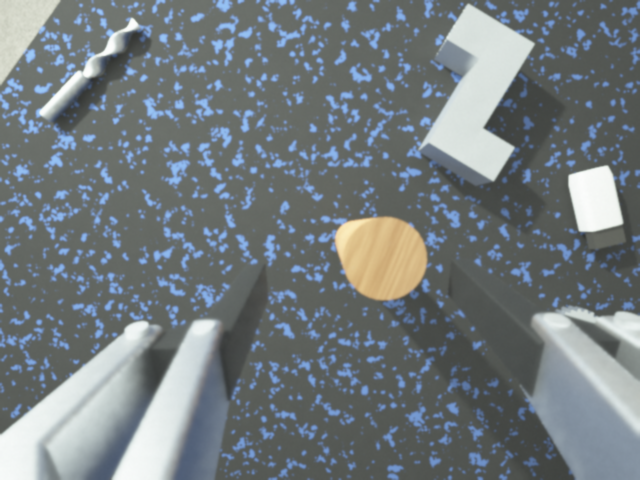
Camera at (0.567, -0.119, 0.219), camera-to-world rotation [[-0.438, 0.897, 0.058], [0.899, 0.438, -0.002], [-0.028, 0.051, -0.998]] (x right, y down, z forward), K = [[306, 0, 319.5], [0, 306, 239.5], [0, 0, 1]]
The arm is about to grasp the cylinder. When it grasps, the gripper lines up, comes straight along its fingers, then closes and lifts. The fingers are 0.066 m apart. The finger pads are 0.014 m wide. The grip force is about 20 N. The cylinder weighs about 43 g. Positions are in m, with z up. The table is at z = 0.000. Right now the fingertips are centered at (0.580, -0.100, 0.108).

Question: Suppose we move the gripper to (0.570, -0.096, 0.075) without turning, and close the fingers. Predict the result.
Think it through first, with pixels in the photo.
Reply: Open fingertips: (299, 253) and (440, 249)
Their height above the table: 0.075 m
Way in: clear.
The fingers overlap it by 0.043 m from their tips.
Width at the pads: 0.027 m
Once gripped, the pads press on it head-on.
Weight: about 43 g
Center of mass: (364, 246)
The pads can hold that.
Answer: It's held firmly, and lifts cleanly.

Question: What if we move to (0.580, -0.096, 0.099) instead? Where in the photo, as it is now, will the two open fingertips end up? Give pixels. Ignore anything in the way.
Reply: (281, 281) and (449, 277)

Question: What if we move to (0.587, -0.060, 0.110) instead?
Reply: (358, 348) and (545, 345)

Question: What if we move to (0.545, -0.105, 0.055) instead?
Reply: (306, 200) and (431, 196)

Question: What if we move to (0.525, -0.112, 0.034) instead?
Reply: (314, 167) and (425, 163)

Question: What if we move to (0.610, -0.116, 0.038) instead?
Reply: (245, 292) and (355, 289)

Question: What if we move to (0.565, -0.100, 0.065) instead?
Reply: (297, 238) and (429, 234)

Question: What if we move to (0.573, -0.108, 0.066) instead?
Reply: (276, 245) and (408, 241)

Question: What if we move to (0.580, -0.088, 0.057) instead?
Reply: (307, 273) and (431, 270)
